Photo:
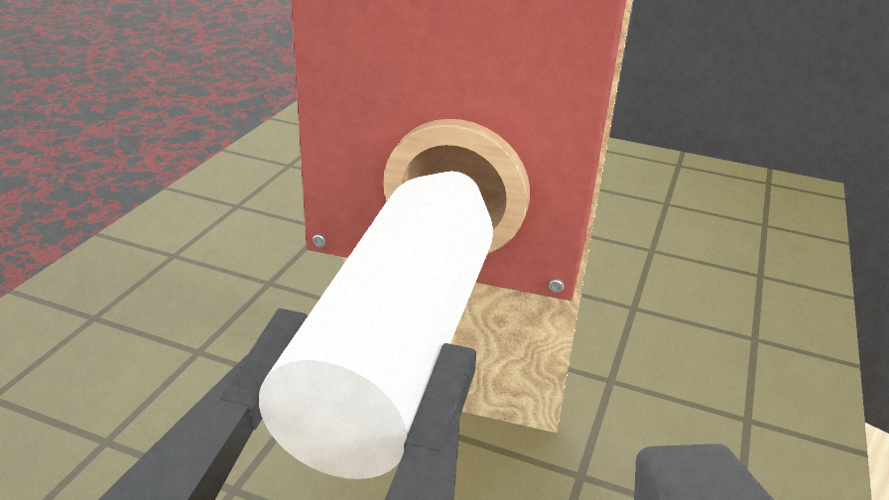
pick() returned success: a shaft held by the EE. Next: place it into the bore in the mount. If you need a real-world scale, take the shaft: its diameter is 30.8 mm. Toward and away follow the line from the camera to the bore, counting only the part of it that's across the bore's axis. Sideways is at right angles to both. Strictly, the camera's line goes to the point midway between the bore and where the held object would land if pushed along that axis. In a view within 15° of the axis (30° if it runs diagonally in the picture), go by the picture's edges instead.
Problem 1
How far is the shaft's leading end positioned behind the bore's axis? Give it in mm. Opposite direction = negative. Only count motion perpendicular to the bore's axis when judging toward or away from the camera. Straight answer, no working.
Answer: 0
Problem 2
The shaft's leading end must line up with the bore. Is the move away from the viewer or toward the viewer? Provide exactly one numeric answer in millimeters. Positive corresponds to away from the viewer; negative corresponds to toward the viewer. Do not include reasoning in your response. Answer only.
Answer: 0
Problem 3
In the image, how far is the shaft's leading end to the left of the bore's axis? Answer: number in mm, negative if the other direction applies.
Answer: 0
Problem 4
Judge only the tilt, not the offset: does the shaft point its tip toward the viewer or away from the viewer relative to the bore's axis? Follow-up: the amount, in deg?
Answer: 0°
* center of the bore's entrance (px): (453, 194)
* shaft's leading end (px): (454, 195)
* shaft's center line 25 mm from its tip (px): (431, 238)
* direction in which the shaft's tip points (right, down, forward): [0.26, -0.52, 0.81]
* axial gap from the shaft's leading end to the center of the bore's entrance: 0 mm
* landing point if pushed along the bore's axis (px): (455, 195)
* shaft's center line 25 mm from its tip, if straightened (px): (431, 238)
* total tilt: 0°
